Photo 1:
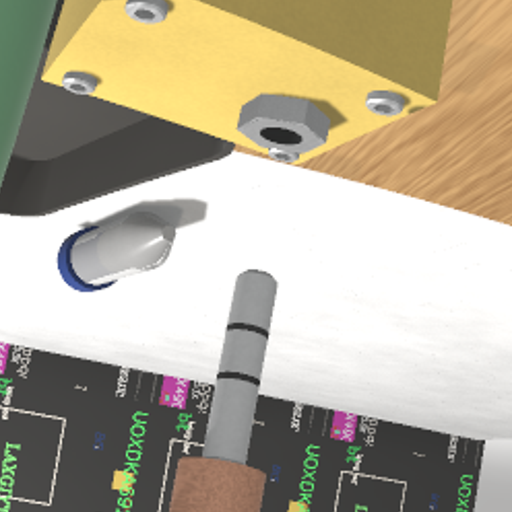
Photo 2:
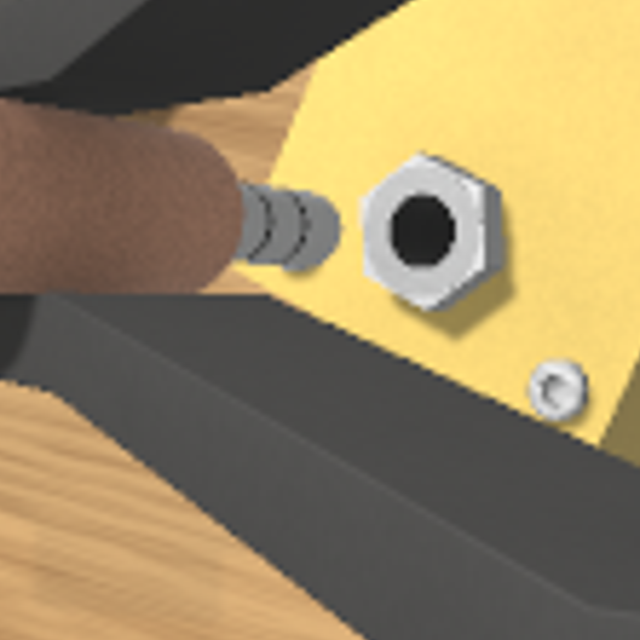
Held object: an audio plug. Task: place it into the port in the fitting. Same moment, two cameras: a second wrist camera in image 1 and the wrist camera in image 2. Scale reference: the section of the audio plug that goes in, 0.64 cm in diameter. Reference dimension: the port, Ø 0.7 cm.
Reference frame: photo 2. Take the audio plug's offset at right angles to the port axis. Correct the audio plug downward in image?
No
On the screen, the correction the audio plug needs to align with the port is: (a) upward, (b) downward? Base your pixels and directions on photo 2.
(a) upward
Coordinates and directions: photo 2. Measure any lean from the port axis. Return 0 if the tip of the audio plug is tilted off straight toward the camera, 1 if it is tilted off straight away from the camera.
1
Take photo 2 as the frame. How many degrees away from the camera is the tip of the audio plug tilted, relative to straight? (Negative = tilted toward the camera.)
8.2°
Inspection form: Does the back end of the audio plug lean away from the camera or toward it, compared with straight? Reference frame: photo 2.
The back end leans 8.2° toward the camera.
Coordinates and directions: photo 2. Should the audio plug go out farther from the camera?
Yes
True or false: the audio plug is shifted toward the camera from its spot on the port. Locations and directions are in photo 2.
True
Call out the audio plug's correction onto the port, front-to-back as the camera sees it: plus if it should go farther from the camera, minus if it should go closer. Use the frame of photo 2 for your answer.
+1.5 mm
